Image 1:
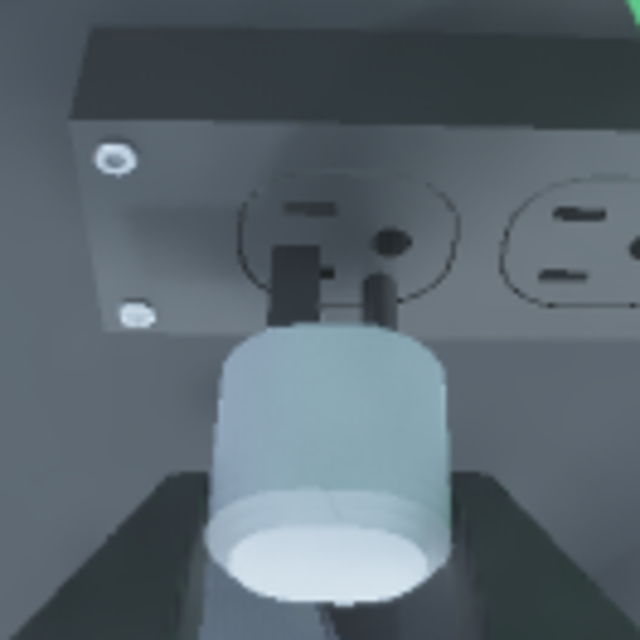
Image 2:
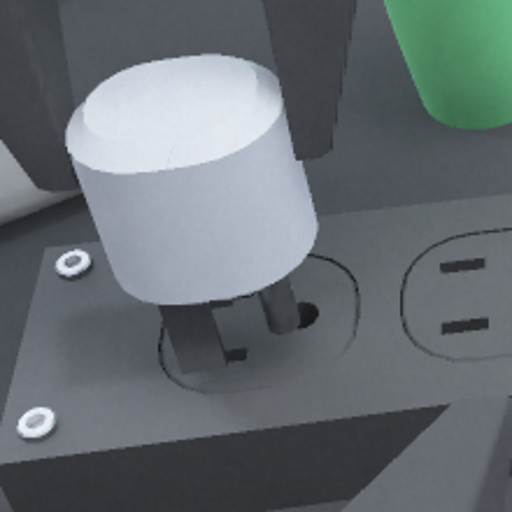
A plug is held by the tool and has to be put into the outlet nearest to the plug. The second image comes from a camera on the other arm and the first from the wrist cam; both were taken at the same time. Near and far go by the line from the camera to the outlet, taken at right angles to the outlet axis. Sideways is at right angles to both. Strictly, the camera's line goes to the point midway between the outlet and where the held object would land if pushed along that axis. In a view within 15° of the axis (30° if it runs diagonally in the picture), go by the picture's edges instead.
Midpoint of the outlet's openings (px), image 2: (260, 320)
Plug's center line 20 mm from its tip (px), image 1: (332, 397)
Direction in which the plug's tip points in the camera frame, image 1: [0.02, -0.68, 0.73]
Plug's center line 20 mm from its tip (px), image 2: (213, 232)

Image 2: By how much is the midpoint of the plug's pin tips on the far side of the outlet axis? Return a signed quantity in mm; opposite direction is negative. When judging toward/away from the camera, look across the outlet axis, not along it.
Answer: -4.1

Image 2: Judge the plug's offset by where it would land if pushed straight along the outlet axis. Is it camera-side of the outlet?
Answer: Yes.

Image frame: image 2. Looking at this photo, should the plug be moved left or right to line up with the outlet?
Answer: It should be moved right.
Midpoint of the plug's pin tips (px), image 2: (244, 331)

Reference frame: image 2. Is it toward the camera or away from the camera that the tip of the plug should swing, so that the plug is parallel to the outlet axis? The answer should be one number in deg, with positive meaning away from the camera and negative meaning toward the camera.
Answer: 3

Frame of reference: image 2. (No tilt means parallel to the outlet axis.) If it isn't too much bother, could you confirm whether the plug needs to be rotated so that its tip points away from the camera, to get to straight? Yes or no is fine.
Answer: Yes
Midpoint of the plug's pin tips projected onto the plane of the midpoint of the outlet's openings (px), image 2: (248, 345)
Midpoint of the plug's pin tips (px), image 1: (335, 281)
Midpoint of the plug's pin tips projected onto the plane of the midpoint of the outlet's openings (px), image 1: (335, 264)
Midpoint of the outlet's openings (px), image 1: (347, 242)
